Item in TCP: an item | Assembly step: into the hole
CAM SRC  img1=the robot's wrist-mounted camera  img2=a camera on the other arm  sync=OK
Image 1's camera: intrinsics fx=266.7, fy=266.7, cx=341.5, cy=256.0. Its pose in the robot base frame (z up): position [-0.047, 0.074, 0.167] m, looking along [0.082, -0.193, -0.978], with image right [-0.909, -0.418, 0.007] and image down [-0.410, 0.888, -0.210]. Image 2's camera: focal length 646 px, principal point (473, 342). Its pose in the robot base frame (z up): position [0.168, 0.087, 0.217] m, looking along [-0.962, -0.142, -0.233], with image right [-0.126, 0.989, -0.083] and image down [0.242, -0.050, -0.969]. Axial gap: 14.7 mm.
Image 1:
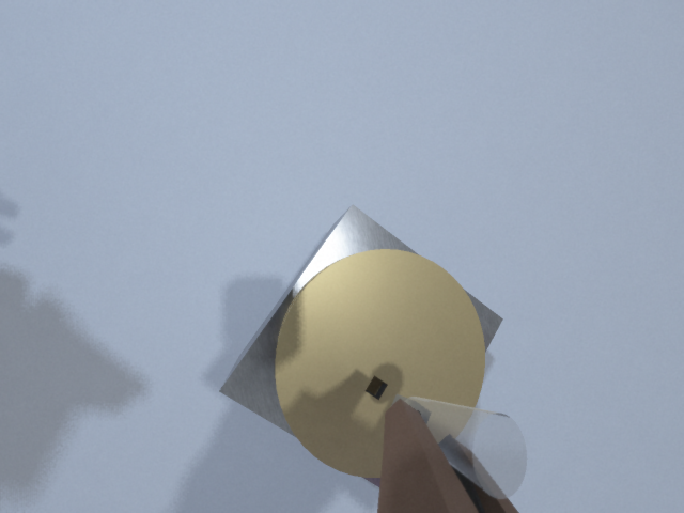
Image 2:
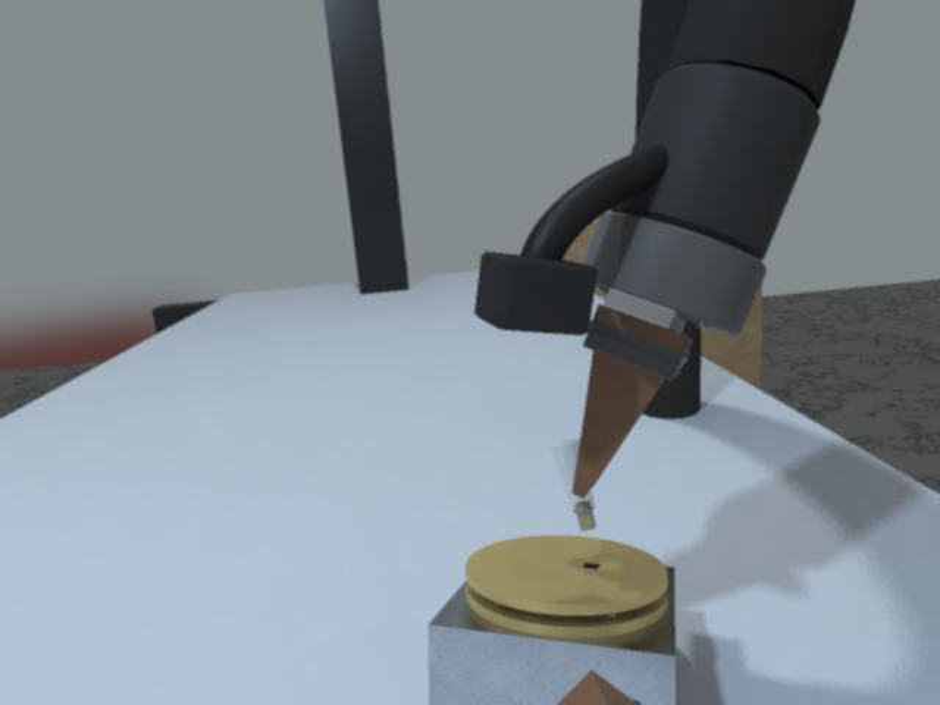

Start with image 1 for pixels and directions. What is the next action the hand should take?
Tilt the item's rear end 7 degrees left and 12 degrees down in the image, pivoting on its tip. Turn it 3 degrees counterclockwise, as seen from its rear end. Move the item 2 mm left. Then guide it straight in.
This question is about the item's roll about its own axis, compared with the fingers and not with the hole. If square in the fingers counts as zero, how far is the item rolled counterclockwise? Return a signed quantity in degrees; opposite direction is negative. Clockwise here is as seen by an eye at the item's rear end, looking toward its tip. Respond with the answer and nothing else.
0
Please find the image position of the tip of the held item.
(399, 407)
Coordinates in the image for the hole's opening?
(376, 387)
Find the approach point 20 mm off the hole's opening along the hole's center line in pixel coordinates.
(399, 416)
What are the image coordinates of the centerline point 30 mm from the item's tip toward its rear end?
(474, 441)
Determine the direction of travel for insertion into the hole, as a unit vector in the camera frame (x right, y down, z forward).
[-0.21, 0.07, 0.98]
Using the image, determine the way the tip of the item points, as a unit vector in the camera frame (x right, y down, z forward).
[-0.32, 0.28, 0.91]
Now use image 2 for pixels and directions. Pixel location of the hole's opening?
(591, 565)
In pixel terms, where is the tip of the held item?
(588, 528)
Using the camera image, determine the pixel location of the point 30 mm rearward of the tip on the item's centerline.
(570, 457)
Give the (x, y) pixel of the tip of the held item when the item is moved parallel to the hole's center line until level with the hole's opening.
(589, 564)
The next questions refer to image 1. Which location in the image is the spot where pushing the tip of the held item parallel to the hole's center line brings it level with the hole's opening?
(382, 387)
